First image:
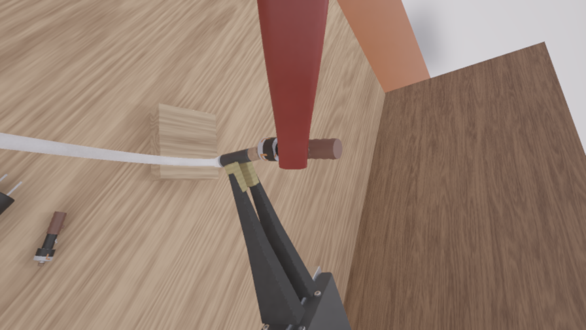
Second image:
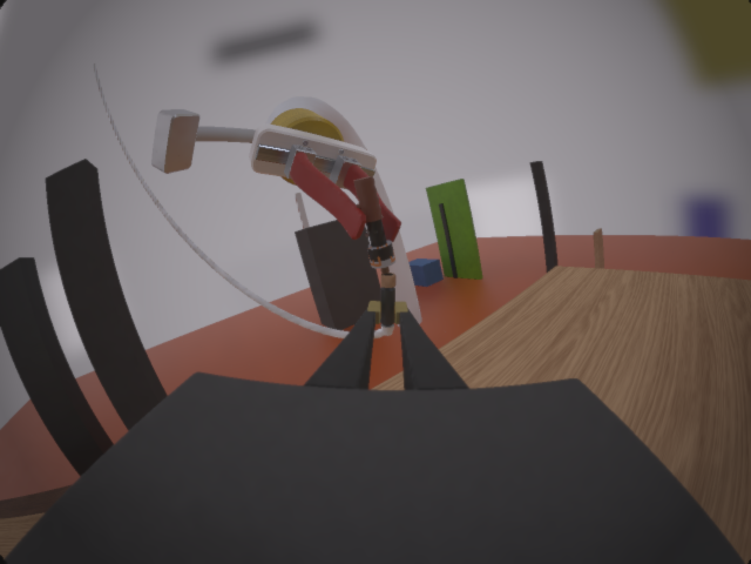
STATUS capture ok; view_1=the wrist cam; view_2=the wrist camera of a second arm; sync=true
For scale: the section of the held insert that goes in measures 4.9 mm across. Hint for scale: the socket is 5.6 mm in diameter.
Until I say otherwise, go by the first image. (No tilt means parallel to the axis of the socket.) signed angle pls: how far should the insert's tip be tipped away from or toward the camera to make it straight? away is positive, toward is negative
-12°

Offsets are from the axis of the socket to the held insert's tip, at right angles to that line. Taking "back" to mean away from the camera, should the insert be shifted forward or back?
back

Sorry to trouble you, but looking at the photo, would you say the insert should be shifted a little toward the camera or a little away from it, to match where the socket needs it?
away

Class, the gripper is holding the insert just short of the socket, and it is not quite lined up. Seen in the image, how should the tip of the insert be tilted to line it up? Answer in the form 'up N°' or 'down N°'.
down 10°

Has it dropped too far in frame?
No

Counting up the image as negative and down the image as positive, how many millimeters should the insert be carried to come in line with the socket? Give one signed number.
+2 mm

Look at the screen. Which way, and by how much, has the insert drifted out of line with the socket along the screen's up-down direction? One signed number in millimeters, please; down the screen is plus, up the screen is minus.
-2 mm
